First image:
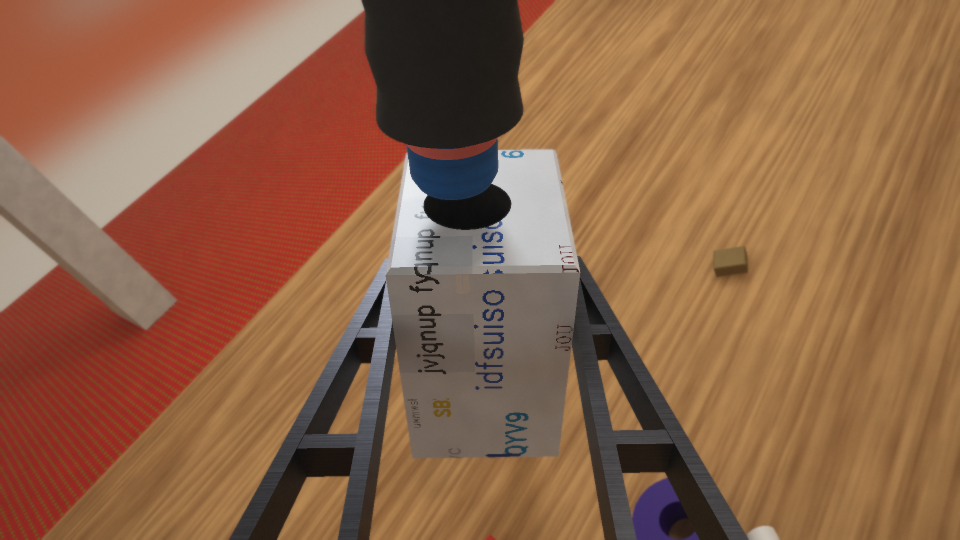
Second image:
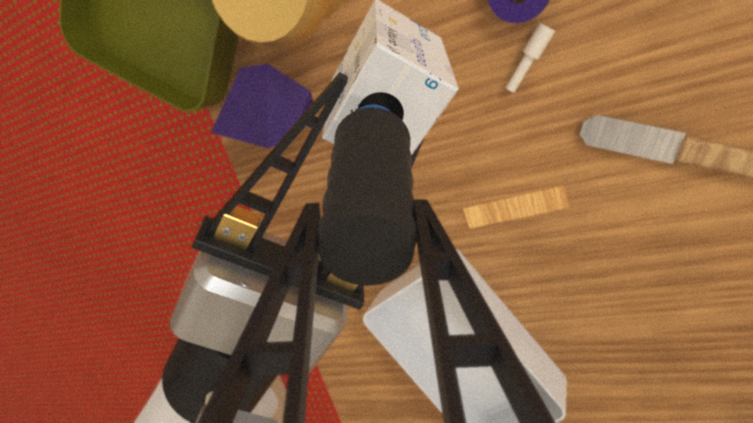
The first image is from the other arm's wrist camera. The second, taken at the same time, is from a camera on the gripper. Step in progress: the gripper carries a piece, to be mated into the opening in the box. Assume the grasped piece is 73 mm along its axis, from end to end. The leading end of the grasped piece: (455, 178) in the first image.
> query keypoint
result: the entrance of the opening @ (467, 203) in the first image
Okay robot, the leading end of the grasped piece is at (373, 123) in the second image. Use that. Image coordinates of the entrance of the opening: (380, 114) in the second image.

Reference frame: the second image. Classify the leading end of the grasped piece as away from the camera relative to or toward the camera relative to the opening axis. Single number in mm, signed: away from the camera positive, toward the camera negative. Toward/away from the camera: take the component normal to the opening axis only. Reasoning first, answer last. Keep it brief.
The second image: tip at (373, 123), opening at (380, 114)
The first image: tip at (455, 178), opening at (467, 203)
Let g be the gap along the axis, d the offset away from the second image's camera, and s the offset to the right in the second image
s ≈ -2.7 mm
In the second image it looks 3.3 mm out along the axis: 0.45 g + 0.89 d + 0.01 s = 3.3
In the first image it looks 5.2 mm out along the axis: 0.83 g - 0.49 d + 0.28 s = 5.2
Solving: g = 7.2 mm, d = 0.1 mm
Final answer: 0.1
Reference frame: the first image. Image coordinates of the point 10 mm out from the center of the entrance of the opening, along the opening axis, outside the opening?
(466, 162)
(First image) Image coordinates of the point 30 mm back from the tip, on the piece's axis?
(443, 28)
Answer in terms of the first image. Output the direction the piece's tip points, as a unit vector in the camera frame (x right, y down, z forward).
[0.04, 0.75, 0.66]
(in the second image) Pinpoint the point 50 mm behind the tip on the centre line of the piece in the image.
(369, 200)
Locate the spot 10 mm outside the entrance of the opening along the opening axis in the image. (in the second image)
(380, 126)
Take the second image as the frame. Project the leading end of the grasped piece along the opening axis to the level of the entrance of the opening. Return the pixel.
(373, 114)
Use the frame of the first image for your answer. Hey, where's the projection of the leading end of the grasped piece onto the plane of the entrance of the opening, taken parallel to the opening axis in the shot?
(456, 207)
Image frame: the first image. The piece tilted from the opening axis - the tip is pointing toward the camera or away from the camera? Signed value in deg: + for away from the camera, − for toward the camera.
1
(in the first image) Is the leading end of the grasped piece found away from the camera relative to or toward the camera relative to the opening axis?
toward
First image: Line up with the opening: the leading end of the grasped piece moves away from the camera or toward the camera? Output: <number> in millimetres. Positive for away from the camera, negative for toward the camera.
1.4
